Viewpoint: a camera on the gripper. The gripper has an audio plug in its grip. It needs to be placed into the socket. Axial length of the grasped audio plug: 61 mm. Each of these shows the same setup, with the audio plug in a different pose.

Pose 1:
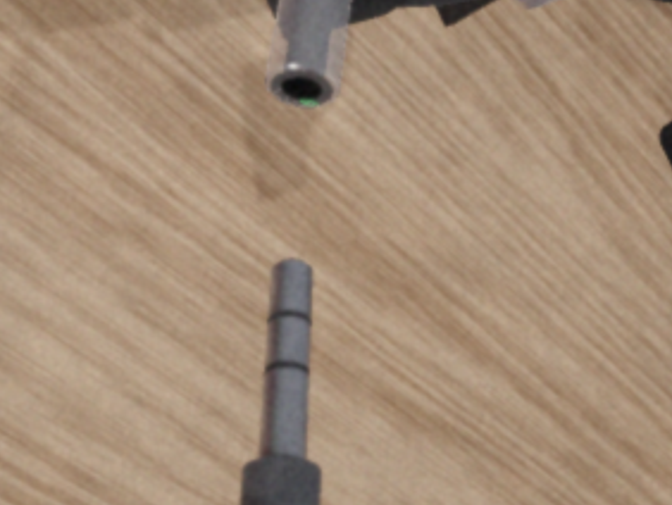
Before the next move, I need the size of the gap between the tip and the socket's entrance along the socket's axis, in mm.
29.6 mm

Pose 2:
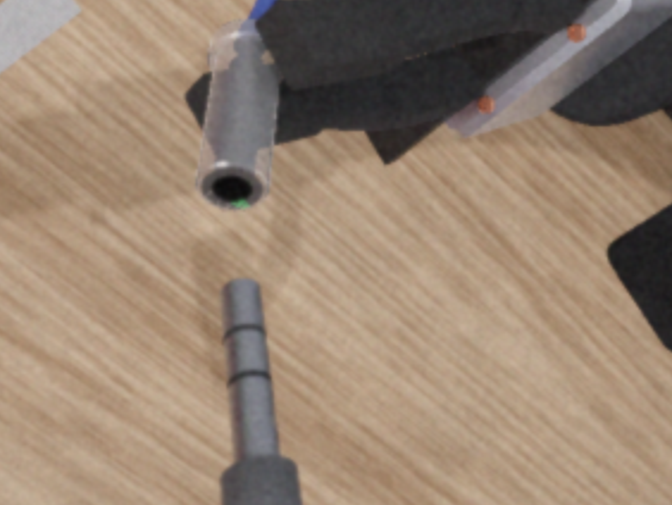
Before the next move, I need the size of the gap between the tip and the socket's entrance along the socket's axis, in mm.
19.8 mm

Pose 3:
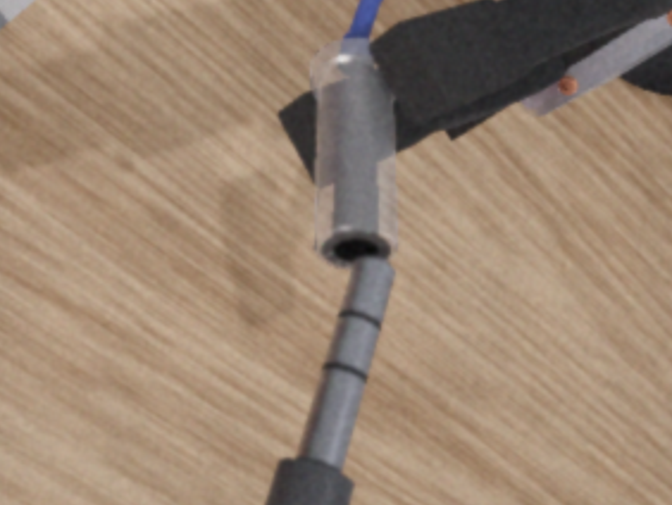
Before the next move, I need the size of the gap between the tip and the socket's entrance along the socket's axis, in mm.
2.5 mm

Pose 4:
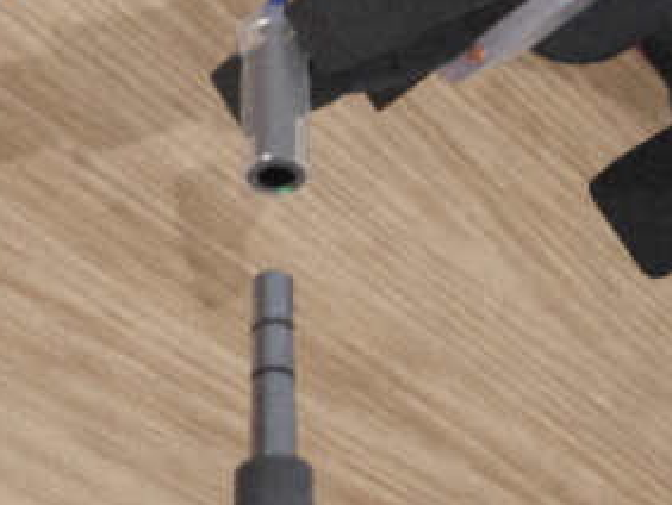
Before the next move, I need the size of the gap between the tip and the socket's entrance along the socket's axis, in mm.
25.2 mm

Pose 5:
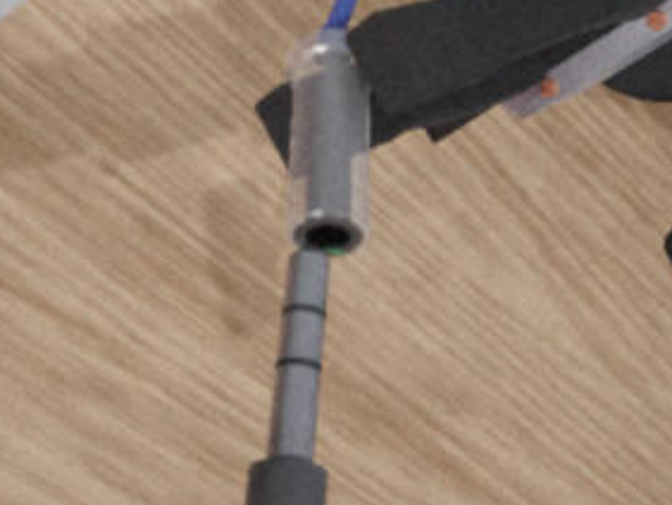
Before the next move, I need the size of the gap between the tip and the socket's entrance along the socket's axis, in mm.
2.8 mm

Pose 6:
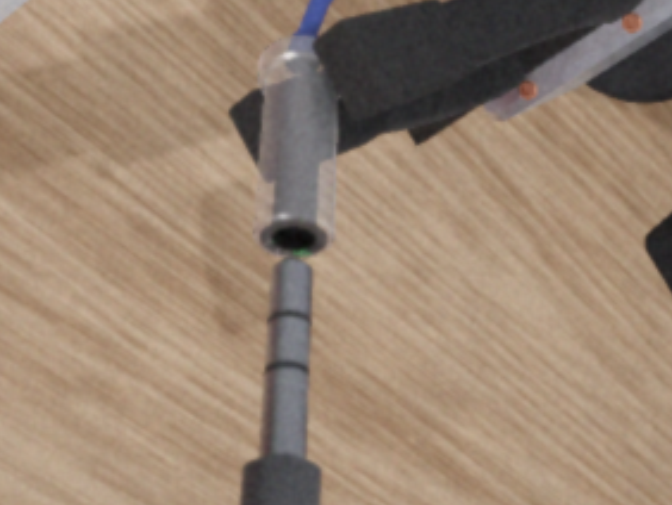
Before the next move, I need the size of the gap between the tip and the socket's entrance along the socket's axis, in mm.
4.6 mm

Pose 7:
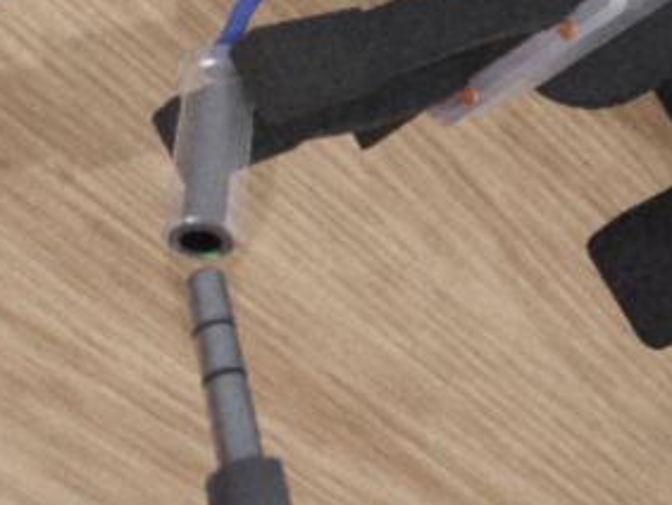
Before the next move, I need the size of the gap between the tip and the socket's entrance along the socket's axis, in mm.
8.3 mm

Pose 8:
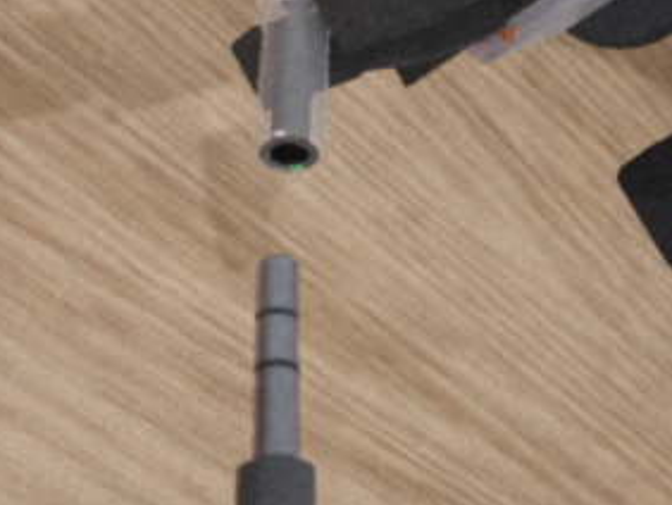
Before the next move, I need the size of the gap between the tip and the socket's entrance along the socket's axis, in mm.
25.9 mm
